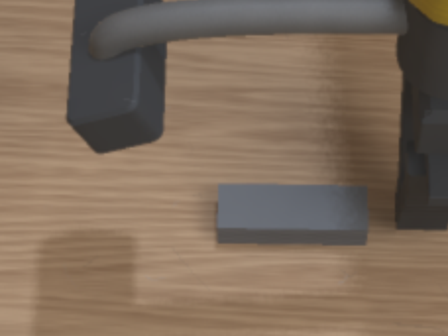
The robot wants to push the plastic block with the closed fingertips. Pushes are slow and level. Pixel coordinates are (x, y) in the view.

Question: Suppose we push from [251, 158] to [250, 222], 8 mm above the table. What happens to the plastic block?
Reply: It slides, and turns counterclockwise by about 40° (seen from above).
